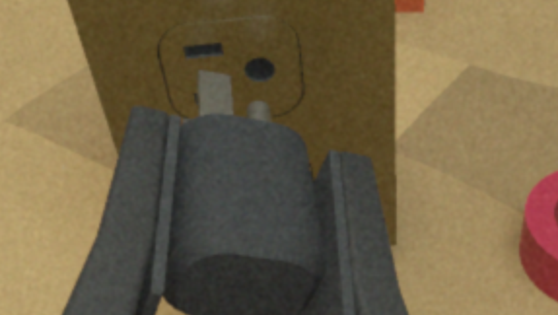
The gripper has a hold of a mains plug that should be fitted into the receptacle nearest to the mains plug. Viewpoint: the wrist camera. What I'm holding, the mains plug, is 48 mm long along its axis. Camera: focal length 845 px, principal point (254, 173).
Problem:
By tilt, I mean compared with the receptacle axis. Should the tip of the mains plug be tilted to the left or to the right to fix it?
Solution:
The tip should be tilted to the right.
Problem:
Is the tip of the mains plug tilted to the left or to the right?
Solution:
The tip is tilted to the left.
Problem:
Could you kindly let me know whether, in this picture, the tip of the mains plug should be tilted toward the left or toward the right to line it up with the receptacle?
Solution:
The tip should be tilted toward the right.
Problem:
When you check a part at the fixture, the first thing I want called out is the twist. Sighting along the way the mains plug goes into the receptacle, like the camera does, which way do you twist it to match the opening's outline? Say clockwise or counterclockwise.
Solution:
counterclockwise
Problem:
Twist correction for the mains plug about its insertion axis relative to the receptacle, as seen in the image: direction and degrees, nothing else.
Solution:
counterclockwise 23.5°
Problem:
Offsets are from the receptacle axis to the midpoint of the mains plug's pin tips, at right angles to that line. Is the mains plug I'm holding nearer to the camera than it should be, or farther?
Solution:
It's nearer than it should be.
